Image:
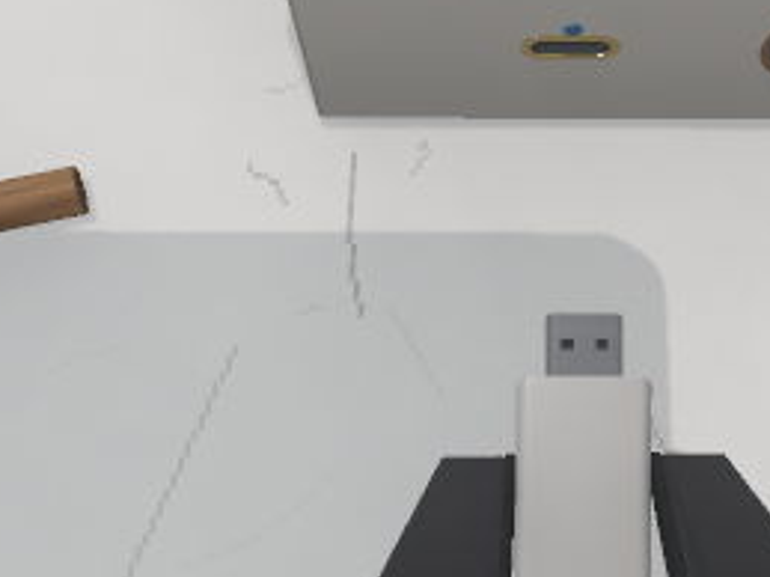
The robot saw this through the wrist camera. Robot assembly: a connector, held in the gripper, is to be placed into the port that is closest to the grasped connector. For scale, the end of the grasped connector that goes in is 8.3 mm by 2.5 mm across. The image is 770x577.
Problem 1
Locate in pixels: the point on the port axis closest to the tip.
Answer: [574, 309]

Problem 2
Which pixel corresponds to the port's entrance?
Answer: [570, 47]

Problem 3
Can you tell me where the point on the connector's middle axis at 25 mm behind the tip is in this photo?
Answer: [582, 549]

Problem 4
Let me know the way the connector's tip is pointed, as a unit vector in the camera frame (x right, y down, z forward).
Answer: [0.01, -1.00, 0.07]

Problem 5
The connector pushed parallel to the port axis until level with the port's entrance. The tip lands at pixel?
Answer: [580, 56]

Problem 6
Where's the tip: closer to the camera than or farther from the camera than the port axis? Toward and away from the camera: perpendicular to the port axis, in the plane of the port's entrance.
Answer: Farther

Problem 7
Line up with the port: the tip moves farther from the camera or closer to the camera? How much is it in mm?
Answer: Closer, 2.1 mm

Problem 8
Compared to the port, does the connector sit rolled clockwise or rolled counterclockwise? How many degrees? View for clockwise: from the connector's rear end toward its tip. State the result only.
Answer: Counterclockwise, 2°

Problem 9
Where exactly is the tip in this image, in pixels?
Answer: [584, 315]

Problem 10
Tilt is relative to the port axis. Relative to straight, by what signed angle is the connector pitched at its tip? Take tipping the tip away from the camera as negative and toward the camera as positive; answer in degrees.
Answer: +8°

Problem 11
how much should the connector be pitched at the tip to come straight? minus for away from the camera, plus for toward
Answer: -8°

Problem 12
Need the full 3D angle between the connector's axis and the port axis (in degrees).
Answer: 8°
